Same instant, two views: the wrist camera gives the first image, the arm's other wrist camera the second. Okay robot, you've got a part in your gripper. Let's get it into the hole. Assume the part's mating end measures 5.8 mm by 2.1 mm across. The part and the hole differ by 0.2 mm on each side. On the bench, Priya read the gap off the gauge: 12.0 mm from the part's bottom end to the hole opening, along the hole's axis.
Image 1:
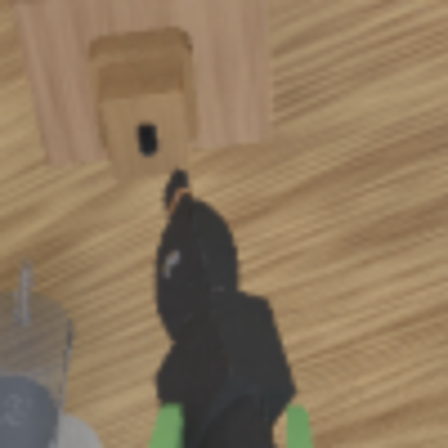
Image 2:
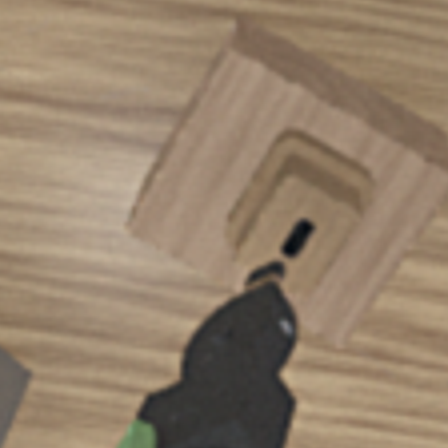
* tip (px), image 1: [173, 180]
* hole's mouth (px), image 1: [147, 139]
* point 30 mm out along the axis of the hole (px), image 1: [158, 281]
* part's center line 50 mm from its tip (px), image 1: [234, 441]
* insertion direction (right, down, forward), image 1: [-0.15, -0.82, 0.55]
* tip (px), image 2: [268, 268]
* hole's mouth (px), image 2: [297, 238]
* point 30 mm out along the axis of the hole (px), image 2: [292, 329]
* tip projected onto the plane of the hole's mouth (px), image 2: [271, 235]
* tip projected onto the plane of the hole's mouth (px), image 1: [168, 129]
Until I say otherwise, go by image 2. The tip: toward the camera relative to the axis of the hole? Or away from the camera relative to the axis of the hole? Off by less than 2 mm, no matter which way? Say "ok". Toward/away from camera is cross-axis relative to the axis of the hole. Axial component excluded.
ok
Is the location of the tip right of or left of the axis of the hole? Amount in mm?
left, 3.6 mm
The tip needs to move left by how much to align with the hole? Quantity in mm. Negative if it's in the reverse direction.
-3.6
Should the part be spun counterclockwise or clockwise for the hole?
Counterclockwise
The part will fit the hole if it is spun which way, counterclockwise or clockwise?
counterclockwise
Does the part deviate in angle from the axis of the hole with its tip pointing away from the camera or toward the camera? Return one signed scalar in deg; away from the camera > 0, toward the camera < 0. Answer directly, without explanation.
-4
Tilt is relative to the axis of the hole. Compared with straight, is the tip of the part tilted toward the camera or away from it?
The tip is tilted 4° toward the camera.
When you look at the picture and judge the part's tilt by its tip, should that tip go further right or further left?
The tip should go further left.
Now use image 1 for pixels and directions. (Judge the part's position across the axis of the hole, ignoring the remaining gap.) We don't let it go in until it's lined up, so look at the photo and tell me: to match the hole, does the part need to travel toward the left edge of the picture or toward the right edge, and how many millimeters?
Toward the left edge, 3.3 mm
